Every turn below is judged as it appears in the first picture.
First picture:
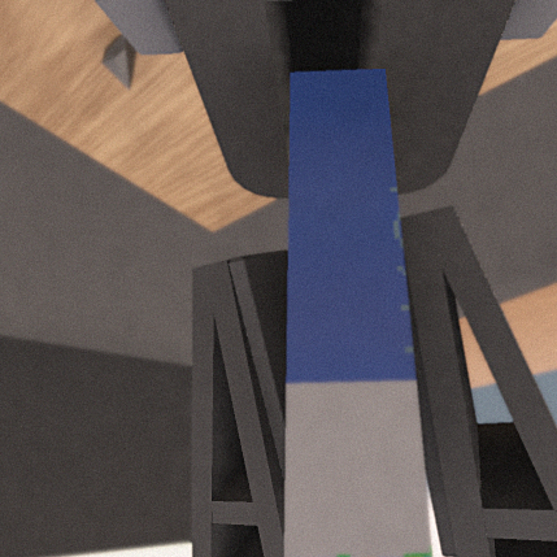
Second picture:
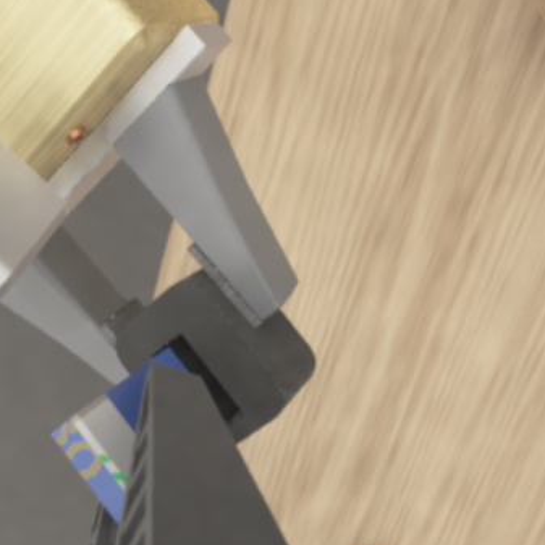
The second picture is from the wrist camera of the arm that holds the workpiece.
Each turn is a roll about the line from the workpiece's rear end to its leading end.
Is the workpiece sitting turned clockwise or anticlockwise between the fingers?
clockwise

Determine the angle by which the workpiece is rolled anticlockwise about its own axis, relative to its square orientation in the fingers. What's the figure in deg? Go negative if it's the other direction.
-22

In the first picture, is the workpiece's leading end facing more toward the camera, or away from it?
away
